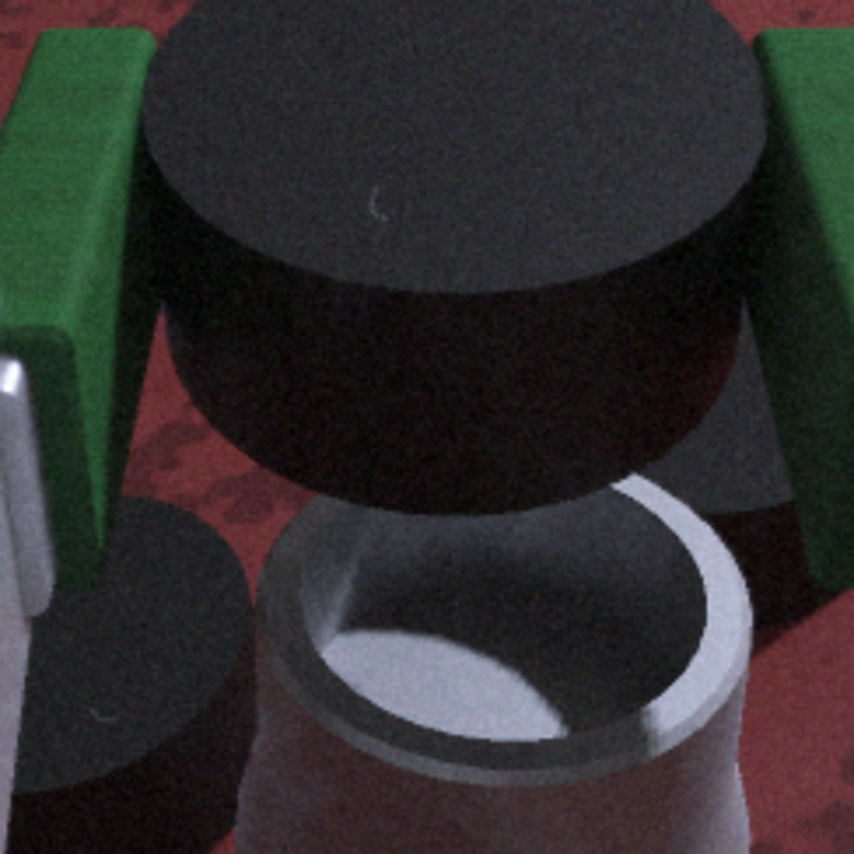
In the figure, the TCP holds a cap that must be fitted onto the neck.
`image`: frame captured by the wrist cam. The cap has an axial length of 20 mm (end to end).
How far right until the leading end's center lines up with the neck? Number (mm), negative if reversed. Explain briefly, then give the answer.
Leading end at (452, 300), neck at (503, 587)
Gap along the axis ≈ 19.4 mm
Pushed straight on, it lands at (446, 505)
Its miss has a component of 59.8 px left
Scale that way ≈ 12.84 px/mm
Offset = 59.8 / 12.84 = 4.7 mm
So: 4.7
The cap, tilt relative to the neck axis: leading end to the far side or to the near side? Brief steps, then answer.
Leading end at (452, 300)
20 mm back along its center line: (454, 84)
If it were straight, that would be at (459, 60)
The difference has a component of 20.5 px to the near side
At about 6.21 px/mm, that's 20.5 / 6.21 = 3.3 mm
Its back end leans asin(3.3 / 20) = 9° that way, so its leading end points to the far side
So: far side
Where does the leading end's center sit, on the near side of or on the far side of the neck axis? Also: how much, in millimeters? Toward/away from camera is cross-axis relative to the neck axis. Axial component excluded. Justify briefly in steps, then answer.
Leading end at (452, 300), neck at (503, 587)
Gap along the axis ≈ 19.4 mm
Pushed straight on, it lands at (446, 505)
Its miss has a component of 79.1 px to the far side
Scale that way ≈ 8.47 px/mm
Offset = 79.1 / 8.47 = 9.3 mm
So: far side, 9.3 mm
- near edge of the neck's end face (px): (500, 769)
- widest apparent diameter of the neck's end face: 478 px
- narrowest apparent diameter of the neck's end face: 325 px
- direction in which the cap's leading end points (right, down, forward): [0.00, 0.81, 0.59]
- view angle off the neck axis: 49 degrees
